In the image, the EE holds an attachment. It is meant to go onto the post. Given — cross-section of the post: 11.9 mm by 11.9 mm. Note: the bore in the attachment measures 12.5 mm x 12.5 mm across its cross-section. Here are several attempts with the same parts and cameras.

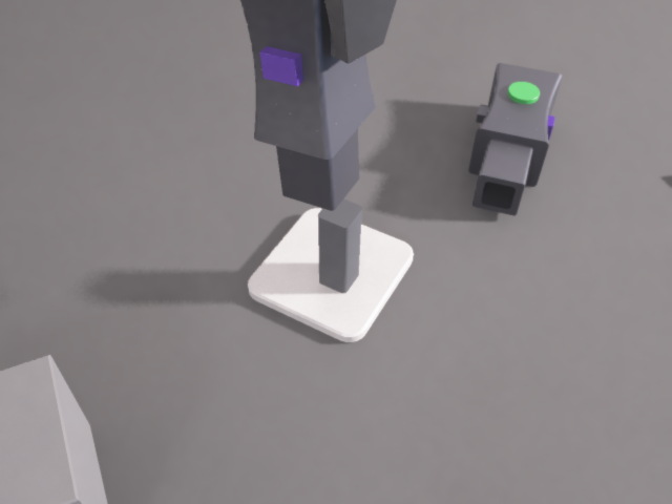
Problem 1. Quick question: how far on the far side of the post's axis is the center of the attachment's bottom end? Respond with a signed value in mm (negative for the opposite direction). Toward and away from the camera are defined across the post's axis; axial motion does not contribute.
-6.7
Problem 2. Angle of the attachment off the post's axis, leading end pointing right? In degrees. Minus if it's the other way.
3
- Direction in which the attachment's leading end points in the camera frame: [0.05, 0.70, 0.71]

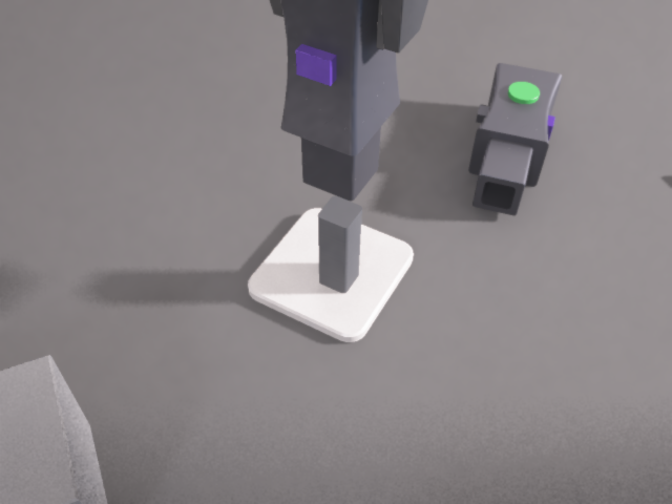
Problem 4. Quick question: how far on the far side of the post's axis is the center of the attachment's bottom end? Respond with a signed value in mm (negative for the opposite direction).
0.0
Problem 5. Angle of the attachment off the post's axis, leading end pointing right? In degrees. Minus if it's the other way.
0
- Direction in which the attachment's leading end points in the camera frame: [-0.01, 0.65, 0.76]

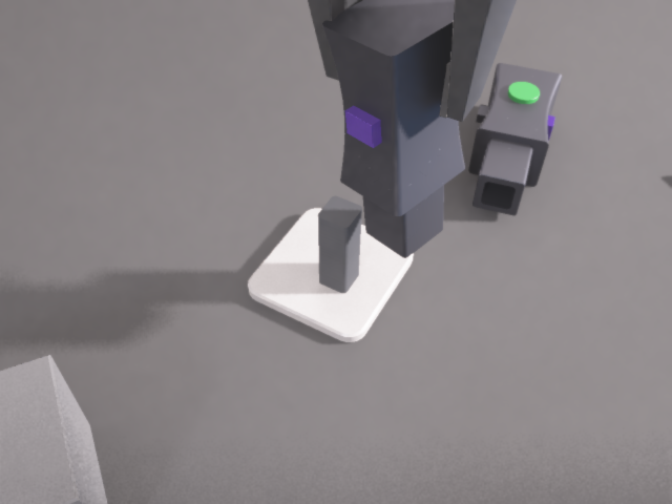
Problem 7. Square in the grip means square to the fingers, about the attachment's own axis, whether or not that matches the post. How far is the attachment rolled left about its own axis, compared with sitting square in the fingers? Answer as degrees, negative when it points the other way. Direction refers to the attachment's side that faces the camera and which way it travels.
18
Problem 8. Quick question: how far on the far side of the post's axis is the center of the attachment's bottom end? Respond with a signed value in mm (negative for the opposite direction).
-10.0
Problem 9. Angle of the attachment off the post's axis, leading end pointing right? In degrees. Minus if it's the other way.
6
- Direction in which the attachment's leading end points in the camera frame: [0.09, 0.68, 0.73]

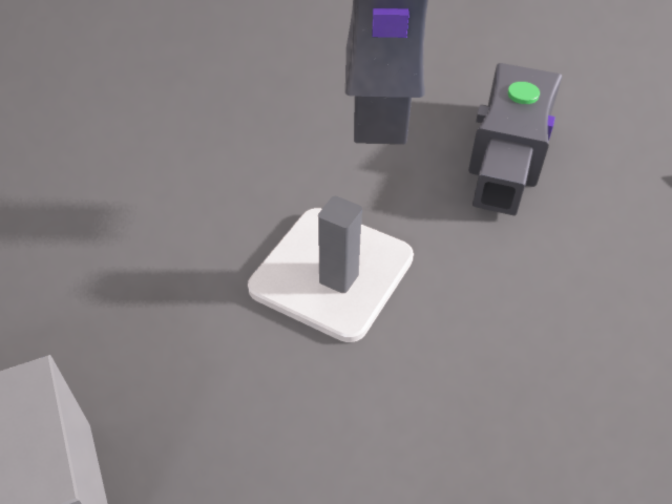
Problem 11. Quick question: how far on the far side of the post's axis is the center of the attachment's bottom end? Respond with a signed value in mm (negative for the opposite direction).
31.2
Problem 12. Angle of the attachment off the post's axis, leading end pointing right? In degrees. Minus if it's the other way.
0
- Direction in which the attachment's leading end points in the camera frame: [-0.01, 0.65, 0.76]

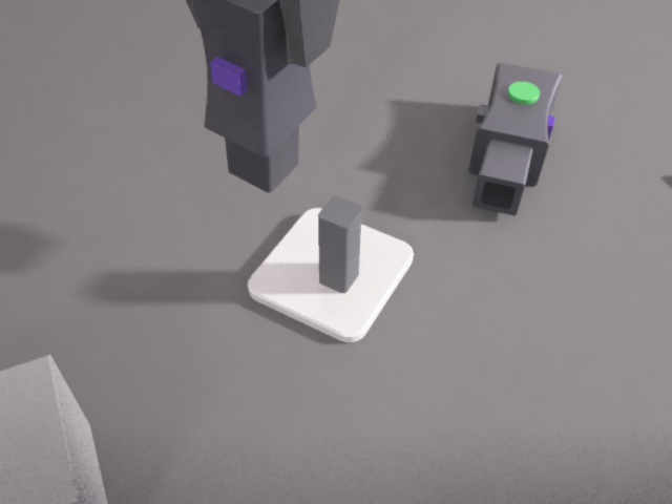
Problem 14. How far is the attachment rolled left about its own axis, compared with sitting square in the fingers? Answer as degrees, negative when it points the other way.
0
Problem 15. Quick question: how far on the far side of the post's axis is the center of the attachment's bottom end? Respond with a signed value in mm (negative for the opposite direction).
20.1
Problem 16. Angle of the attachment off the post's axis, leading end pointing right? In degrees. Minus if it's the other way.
-2
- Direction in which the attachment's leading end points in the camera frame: [-0.05, 0.59, 0.81]

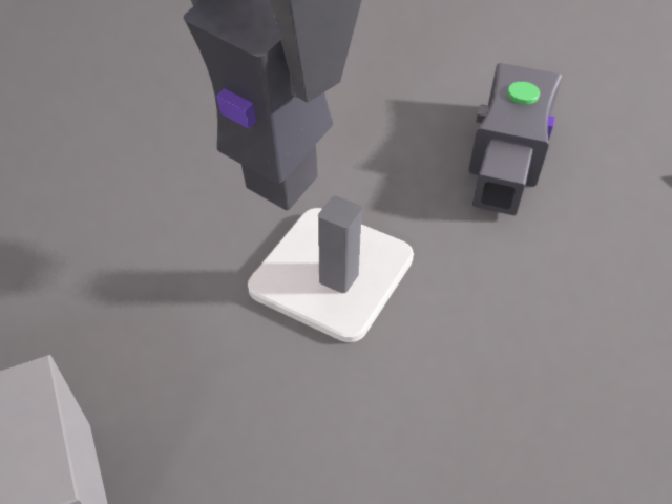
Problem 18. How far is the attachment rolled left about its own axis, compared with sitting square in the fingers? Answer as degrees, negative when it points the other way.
-8
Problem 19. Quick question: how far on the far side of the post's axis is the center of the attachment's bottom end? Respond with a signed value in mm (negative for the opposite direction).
10.9
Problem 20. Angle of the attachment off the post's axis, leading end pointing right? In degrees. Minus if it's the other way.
2
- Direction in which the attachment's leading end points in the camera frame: [0.01, 0.49, 0.87]

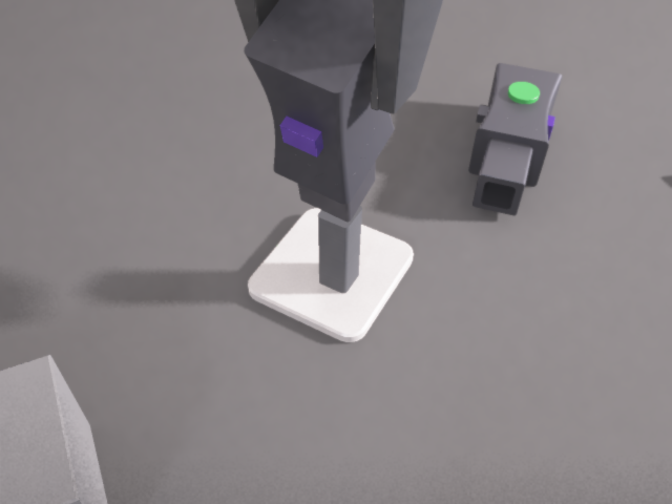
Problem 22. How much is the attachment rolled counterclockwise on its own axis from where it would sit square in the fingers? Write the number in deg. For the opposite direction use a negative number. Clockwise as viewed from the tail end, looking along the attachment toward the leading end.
-1
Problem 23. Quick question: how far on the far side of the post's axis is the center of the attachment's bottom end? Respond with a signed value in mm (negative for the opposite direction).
-2.6
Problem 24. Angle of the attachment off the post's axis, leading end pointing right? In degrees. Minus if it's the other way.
3
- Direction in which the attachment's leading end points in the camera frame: [0.05, 0.39, 0.92]

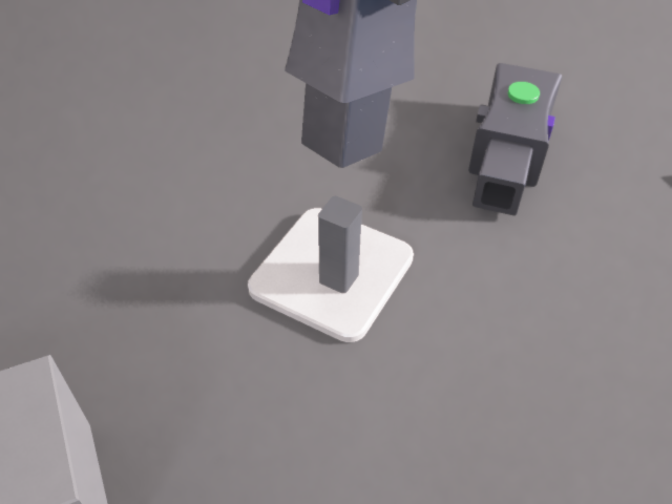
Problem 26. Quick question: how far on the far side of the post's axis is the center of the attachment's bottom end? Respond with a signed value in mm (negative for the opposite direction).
0.0
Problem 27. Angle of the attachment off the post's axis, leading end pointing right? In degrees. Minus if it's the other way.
-5
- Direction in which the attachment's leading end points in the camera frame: [-0.10, 0.77, 0.63]
